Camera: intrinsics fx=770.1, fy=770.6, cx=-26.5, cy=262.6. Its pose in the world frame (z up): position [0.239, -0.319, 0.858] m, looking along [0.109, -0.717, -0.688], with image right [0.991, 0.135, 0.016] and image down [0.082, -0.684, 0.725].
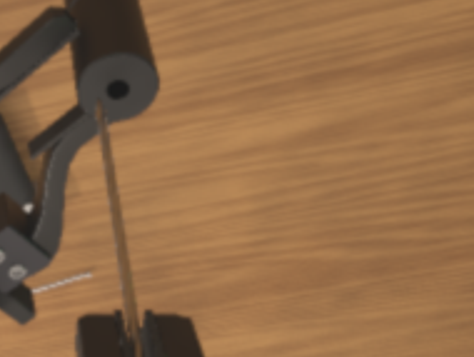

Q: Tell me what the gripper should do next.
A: Shift the held object 0.40 cm right and 0.12 cm away from the camera. Then slide it straight in.
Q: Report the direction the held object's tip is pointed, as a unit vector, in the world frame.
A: [0.03, 0.03, -1.00]
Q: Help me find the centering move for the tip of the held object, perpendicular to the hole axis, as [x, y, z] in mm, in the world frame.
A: [4.1, 0.5, 0.1]
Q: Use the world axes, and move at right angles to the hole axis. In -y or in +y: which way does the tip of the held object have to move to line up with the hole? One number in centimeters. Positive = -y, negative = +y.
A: -0.05
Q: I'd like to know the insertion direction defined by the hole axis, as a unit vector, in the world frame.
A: [0.02, 0.02, -1.00]
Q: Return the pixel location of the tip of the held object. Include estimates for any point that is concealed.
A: [98, 98]
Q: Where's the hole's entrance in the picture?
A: [117, 89]
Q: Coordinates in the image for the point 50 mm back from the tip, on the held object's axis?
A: [128, 294]
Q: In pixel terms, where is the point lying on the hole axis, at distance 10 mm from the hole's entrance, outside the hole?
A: [123, 120]
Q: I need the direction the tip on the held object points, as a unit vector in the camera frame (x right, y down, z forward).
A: [0.02, -0.74, 0.67]
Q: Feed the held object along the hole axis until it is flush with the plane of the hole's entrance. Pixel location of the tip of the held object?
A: [97, 89]
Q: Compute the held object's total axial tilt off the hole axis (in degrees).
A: 0 degrees
